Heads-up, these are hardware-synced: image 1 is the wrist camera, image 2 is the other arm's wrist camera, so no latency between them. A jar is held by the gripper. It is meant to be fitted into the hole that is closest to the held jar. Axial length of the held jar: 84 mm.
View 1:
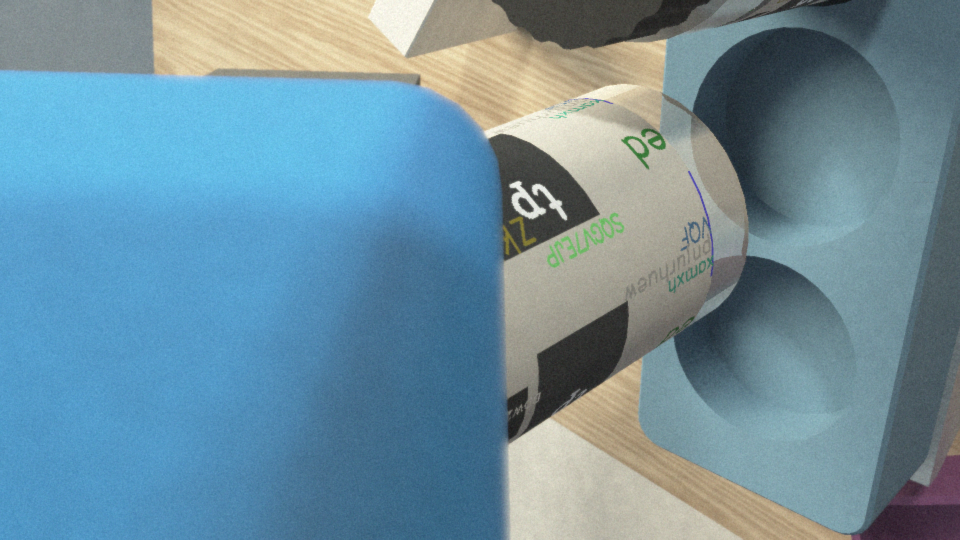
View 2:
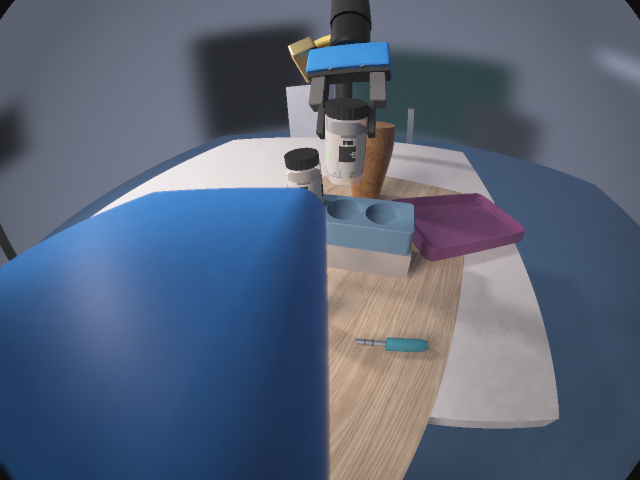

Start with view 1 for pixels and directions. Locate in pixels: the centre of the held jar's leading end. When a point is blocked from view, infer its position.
(647, 203)
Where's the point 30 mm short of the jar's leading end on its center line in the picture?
(516, 269)
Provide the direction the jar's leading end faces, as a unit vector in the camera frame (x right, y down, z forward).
[0.74, -0.37, 0.56]
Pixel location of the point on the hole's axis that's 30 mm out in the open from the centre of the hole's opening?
(703, 177)
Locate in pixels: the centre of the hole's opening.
(786, 140)
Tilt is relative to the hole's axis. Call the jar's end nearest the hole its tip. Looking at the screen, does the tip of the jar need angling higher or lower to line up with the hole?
Lower
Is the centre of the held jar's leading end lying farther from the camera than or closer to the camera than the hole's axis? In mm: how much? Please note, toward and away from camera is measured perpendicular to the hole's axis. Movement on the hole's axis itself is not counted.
Farther, 2.2 mm
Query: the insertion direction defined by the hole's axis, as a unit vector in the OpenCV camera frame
[0.70, -0.31, 0.64]
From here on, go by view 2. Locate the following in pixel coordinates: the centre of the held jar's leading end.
(344, 176)
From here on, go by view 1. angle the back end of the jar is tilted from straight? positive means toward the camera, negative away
-6°
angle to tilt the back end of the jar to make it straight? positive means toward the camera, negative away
+6°
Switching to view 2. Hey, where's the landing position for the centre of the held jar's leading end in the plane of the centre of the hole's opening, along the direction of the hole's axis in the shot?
(345, 209)
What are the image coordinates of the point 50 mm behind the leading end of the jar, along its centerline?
(345, 134)
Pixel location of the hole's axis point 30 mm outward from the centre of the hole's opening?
(344, 187)
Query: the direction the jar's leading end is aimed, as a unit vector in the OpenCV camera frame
[0.03, 0.68, 0.73]
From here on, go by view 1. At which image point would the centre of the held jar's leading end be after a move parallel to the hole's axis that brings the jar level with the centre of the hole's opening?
(777, 145)
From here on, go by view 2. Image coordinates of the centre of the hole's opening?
(344, 208)
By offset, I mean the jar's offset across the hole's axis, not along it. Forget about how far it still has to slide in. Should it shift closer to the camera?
No
